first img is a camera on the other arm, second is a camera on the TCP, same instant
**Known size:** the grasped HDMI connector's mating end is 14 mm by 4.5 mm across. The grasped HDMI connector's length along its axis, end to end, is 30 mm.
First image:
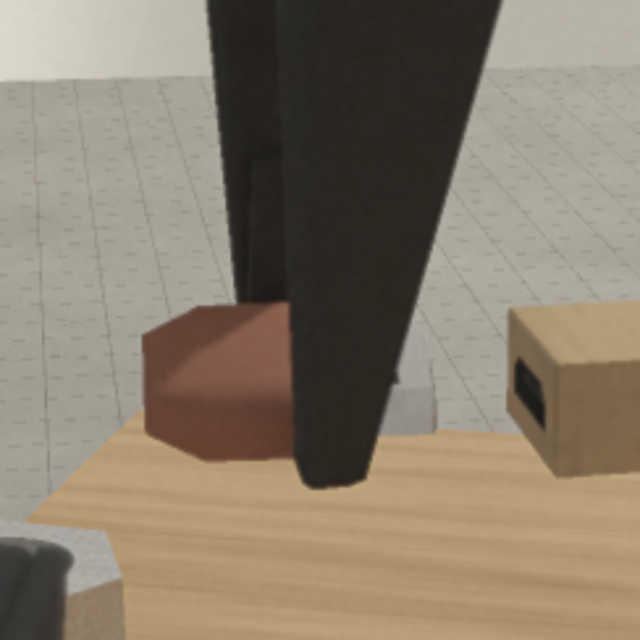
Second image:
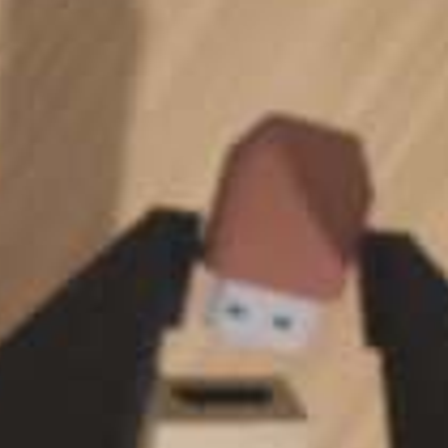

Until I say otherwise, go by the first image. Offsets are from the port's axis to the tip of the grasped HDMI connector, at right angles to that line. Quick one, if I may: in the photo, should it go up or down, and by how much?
Down, 2.1 mm
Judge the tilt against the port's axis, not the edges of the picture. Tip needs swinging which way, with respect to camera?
Away from the camera.
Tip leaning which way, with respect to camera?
Toward the camera.
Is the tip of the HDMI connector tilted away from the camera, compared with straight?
No
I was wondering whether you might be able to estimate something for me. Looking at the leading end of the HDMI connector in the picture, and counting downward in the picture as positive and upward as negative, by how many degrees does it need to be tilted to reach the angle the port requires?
-2°
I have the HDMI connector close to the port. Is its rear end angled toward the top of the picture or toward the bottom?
Top
